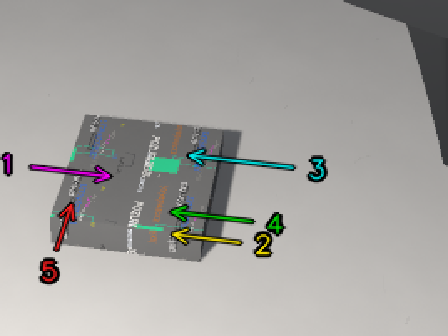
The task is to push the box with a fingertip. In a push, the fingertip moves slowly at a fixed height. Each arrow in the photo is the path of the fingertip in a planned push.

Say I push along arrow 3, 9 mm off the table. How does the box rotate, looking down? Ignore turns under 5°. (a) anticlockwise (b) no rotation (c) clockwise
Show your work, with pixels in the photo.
The push goes from [292, 167] to [189, 155].
In the photo, it goes mostly left.
The center of mass is at [139, 184].
The push's line passes above the center of mass.
Pushing left, above the center of mass, turns it counterclockwise.
Answer: a
